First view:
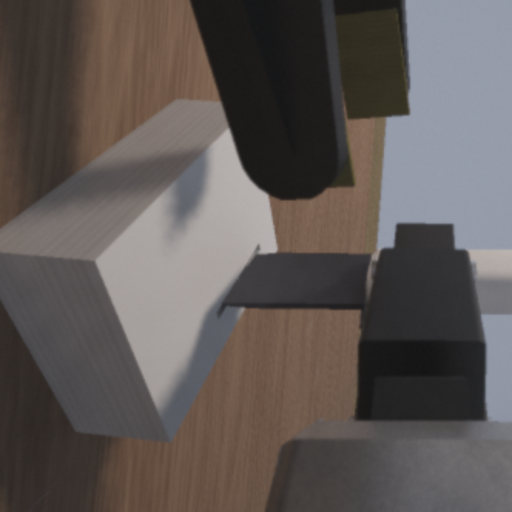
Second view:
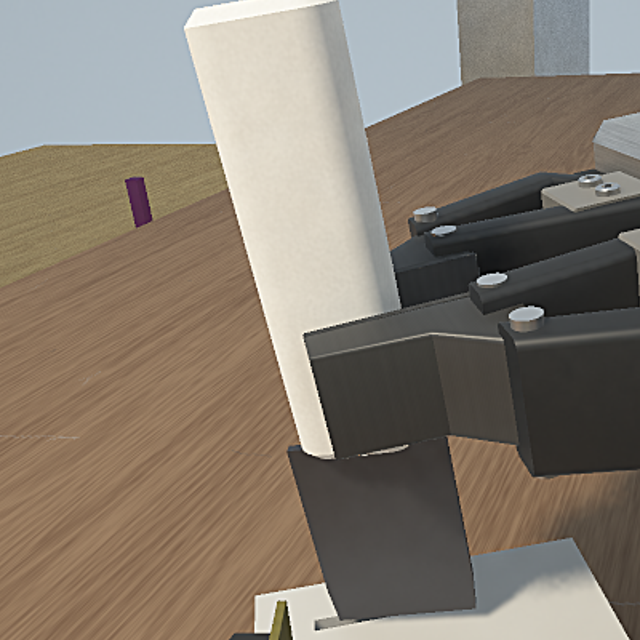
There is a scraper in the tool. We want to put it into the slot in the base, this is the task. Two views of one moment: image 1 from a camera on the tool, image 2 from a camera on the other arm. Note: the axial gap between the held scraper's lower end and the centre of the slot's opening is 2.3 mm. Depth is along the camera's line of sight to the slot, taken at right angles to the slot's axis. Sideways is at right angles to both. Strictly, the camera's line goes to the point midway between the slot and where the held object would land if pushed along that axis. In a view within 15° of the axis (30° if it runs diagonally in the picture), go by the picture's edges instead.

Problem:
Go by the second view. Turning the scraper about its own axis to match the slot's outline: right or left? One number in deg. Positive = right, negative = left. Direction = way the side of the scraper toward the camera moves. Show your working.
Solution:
Across its leading end, its midline runs from (340, 618) to (476, 607)
Matched to the slot, that would run from (339, 631) to (474, 594)
So it's rolled about 15° left
Answer: 15
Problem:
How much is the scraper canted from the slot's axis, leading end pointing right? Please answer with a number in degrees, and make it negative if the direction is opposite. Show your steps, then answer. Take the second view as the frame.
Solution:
Leading end at (407, 613)
50 mm back along its center line: (352, 383)
If it were straight, that would be at (381, 378)
The difference has a component of 30.0 px left
At about 6.08 px/mm, that's 30.0 / 6.08 = 4.9 mm
Its tail end leans asin(4.9 / 50) = 6° that way, so its leading end points right
Answer: 6
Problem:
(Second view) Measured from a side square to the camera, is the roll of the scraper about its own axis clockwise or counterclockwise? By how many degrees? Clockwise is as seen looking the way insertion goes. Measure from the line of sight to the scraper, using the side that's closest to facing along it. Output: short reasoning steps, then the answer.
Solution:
Across its leading end, its midline runs from (340, 618) to (476, 607)
Square to the camera, that would run from (339, 632) to (474, 594)
So it's rolled about 15° clockwise
Answer: Clockwise, 15°
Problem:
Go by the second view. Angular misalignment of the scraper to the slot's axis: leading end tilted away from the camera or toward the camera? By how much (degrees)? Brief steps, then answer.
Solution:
If it were straight, the scraper would be seen about 49° from end-on
It's seen about 49° from end-on
Its tail end leans 49 - 49 = 0°
Answer: 0°
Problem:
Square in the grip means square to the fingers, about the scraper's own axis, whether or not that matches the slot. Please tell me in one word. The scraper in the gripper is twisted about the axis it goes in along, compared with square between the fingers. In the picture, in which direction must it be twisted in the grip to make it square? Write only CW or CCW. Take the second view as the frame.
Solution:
CCW
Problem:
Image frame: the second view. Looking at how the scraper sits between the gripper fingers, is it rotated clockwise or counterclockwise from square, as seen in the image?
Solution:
Clockwise
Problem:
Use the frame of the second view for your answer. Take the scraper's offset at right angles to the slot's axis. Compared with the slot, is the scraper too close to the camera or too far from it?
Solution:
Too close
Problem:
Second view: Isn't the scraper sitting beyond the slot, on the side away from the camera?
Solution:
No
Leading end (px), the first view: (240, 277)
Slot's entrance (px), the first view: (240, 278)
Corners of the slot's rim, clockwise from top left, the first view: (259, 242), (260, 249), (218, 319), (216, 312)
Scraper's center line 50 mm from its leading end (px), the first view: (405, 279)
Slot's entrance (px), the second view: (388, 611)
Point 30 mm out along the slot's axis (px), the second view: (372, 482)
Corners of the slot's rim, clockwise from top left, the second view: (313, 620), (458, 593), (461, 602), (314, 630)
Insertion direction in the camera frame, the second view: [0.07, 0.91, 0.42]
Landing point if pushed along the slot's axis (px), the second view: (408, 622)
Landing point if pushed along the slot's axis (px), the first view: (232, 276)
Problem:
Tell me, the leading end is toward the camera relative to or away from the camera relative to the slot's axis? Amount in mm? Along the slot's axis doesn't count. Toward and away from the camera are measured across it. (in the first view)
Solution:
Toward, 5.4 mm
